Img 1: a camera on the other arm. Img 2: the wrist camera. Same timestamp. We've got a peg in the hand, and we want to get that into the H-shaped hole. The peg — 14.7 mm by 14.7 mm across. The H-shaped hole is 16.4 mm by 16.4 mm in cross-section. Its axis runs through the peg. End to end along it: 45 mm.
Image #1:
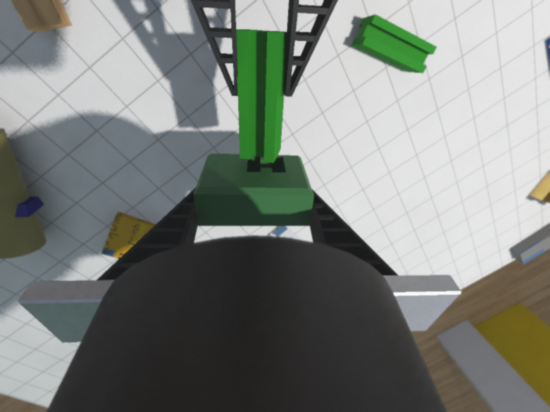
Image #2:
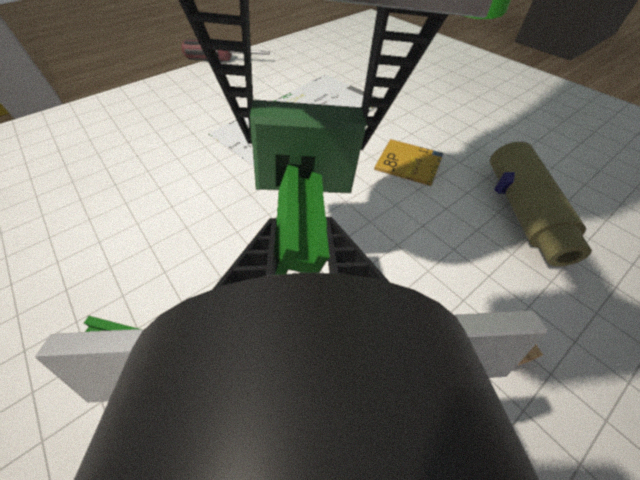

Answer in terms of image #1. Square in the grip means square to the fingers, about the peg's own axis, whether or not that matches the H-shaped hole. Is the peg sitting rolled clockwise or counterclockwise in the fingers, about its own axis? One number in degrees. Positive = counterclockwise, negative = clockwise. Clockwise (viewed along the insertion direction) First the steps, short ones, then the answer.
Across its tip, its midline runs from [245, 152] to [277, 156]
Square in the fingers, that would run from [244, 154] to [277, 154]
So it's rolled about 20° clockwise
=> -20
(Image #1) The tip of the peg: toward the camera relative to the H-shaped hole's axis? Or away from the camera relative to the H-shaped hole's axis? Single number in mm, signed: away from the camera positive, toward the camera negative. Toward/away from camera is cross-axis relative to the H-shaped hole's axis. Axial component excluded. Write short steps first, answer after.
Image #1: tip at [261, 154], H-shaped hole at [265, 163]
Image #2: tip at [299, 183], H-shaped hole at [294, 172]
Let g be the gap along the axis, d the offset away from image #1's camera, and s the offset to the right in image #1
s ≈ -2.2 mm
In image #1 it looks 4.0 mm out along the axis: 0.9 g + 0.43 d = 4.0
In image #2 it looks 4.5 mm out along the axis: 0.57 g + 0.82 d - 0.06 s = 4.5
Solving: g = 2.8 mm, d = 3.3 mm
=> 3.3
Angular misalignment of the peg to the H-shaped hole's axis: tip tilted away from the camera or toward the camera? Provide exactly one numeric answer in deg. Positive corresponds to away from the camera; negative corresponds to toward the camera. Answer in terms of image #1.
0
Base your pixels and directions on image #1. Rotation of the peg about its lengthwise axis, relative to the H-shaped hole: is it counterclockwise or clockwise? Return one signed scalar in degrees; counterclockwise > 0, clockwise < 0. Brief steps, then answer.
Across its tip, its midline runs from [245, 152] to [277, 156]
Matched to the H-shaped hole, that would run from [244, 153] to [277, 154]
So it's rolled about 16° clockwise
=> -16
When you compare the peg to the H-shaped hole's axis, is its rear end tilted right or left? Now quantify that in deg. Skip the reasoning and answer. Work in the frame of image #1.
0 degrees
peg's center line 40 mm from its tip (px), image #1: [263, 48]
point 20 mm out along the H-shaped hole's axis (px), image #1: [267, 117]
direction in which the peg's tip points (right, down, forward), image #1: [-0.05, 0.82, 0.57]
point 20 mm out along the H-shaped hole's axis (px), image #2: [294, 202]
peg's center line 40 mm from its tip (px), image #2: [300, 254]
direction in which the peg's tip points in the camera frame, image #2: [-0.06, -0.73, 0.68]
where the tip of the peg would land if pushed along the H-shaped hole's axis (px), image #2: [299, 179]
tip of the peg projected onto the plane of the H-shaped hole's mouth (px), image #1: [260, 160]
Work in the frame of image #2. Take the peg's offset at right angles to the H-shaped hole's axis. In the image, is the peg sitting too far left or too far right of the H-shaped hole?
Right
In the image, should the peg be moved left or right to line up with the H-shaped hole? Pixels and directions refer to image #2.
Left
